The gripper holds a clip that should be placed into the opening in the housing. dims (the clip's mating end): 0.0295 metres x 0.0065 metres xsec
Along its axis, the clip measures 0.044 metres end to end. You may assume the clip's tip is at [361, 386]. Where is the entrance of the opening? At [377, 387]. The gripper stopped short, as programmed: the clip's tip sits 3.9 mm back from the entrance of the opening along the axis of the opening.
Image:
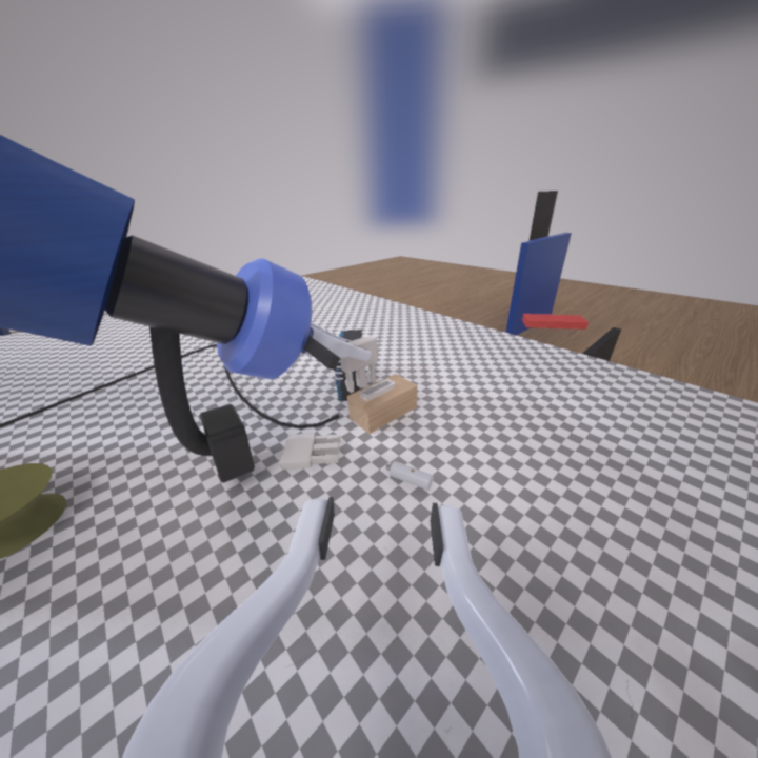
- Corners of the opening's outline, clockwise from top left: [362, 392], [387, 380], [392, 383], [367, 395]
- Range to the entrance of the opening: 28.6 cm
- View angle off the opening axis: 57.9°
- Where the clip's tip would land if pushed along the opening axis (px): [361, 389]
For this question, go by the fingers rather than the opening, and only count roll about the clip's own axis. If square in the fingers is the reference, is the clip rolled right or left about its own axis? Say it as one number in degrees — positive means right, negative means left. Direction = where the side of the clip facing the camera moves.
0.0
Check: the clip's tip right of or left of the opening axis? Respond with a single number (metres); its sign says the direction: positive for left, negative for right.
0.015
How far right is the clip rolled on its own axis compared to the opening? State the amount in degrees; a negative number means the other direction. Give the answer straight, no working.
-3.7
